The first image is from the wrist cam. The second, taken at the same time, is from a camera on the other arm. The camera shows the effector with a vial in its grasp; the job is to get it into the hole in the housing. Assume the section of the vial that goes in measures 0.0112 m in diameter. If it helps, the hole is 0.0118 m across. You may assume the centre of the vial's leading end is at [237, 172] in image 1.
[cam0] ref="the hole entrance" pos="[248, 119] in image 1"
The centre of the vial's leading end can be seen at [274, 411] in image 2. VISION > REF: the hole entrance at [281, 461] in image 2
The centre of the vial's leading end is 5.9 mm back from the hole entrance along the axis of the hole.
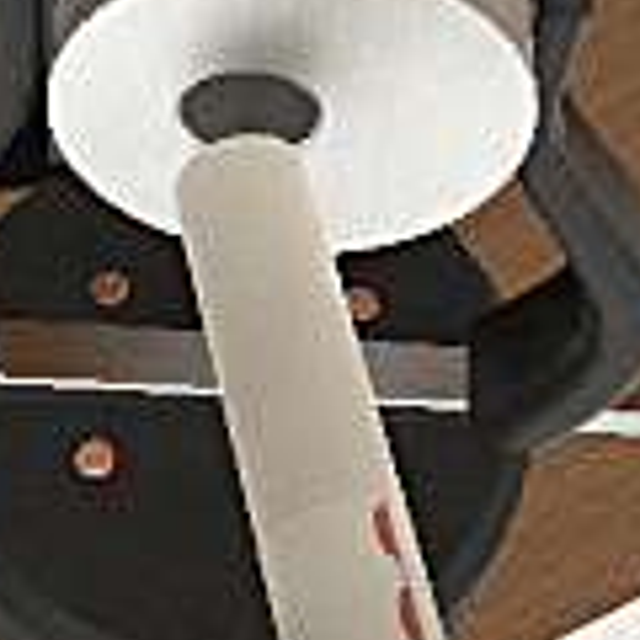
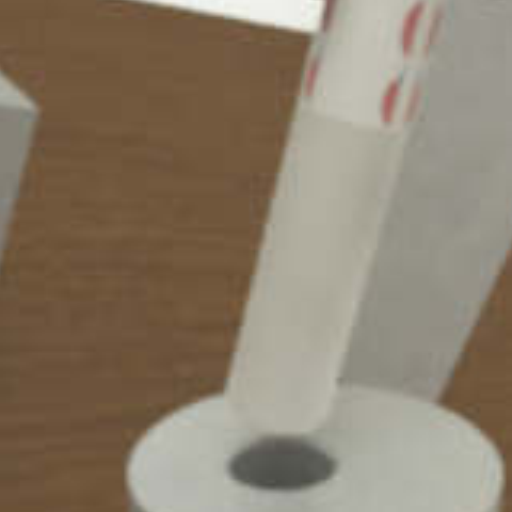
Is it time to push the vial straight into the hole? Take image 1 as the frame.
No. Swing the vial's tail end 14.1° left, pivoting on its leading end. Move the vial 1 mm right and 1 mm to the far side. Then push it straight in.
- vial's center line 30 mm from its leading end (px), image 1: [323, 494]
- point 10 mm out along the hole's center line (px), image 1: [245, 217]
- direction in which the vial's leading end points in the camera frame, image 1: [-0.25, -0.80, 0.54]
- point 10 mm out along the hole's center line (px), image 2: [280, 379]
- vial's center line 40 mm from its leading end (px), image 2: [371, 45]
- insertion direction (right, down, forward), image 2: [0.00, 0.92, 0.39]
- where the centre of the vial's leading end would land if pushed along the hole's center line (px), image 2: [274, 459]
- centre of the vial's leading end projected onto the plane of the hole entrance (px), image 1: [240, 115]
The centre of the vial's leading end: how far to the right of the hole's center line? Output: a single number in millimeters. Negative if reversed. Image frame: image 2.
-1
